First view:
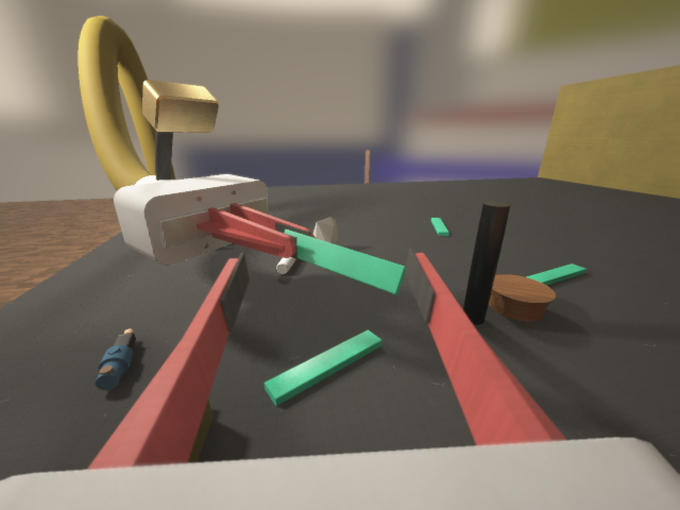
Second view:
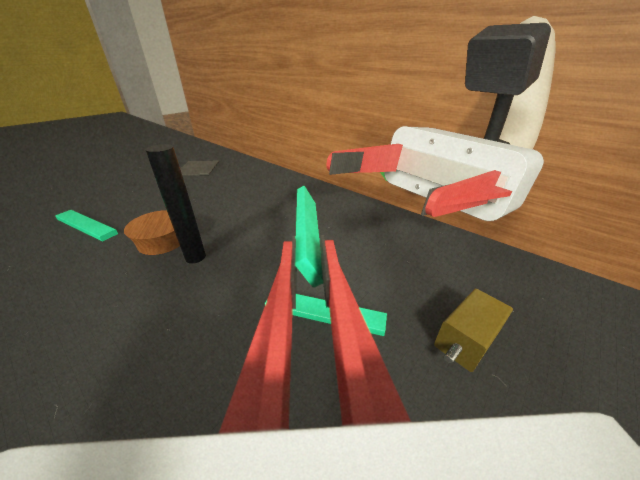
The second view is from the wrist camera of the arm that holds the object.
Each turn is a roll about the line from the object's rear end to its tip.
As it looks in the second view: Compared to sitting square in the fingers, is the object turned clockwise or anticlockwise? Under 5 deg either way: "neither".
anticlockwise
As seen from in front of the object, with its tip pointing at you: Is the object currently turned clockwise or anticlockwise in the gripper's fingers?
clockwise
